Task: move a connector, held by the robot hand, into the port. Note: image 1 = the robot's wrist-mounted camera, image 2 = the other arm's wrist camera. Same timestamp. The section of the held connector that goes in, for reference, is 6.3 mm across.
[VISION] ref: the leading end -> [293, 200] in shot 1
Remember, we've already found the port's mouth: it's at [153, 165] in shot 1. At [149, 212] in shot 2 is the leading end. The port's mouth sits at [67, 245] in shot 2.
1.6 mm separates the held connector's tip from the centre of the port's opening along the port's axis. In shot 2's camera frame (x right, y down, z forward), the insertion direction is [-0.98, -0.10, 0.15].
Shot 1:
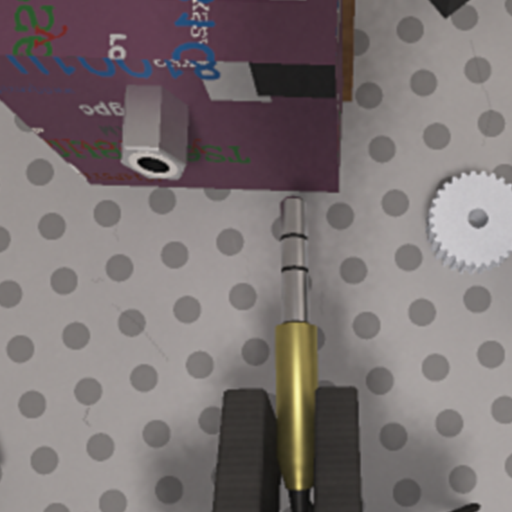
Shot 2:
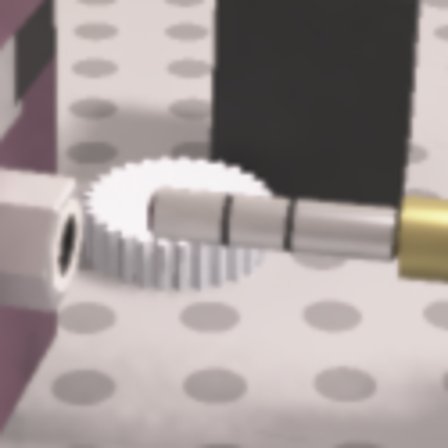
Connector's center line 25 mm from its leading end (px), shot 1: [295, 305]
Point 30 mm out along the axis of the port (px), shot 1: [146, 305]
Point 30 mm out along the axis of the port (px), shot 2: [354, 282]
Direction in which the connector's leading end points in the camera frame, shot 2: [-0.99, -0.08, 0.10]
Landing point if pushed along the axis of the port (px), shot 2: [137, 210]
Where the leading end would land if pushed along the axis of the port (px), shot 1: [293, 193]
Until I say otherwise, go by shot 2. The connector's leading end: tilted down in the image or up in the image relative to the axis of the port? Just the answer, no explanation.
Down
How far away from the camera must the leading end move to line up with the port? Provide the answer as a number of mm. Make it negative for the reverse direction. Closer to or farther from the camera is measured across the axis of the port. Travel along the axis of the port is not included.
-30
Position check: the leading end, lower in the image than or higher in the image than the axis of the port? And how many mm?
5 mm higher
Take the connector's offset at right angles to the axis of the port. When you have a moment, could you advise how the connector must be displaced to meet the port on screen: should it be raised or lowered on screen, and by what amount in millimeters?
Lowered, 5 mm
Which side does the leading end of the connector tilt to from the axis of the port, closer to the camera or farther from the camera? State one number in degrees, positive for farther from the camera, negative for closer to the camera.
-3
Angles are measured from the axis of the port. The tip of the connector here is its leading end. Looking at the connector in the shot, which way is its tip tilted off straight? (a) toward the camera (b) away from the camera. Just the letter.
a
